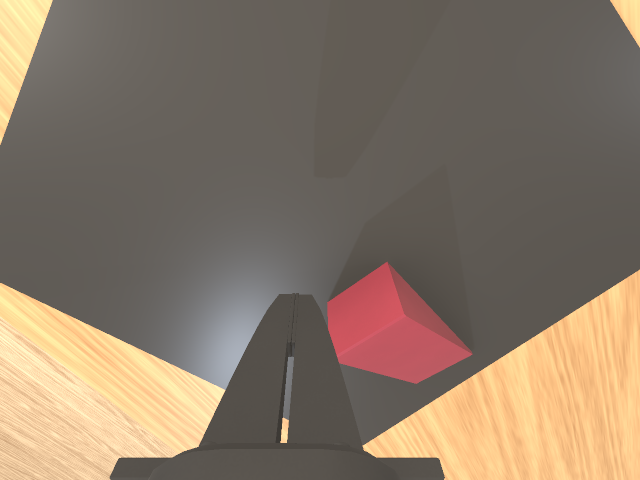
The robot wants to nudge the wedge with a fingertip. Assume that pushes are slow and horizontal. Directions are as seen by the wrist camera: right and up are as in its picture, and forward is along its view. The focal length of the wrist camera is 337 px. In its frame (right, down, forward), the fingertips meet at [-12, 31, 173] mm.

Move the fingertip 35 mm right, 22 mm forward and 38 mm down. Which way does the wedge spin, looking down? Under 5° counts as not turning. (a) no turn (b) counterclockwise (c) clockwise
b

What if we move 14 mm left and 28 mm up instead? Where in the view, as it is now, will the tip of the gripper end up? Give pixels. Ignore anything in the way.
[267, 245]
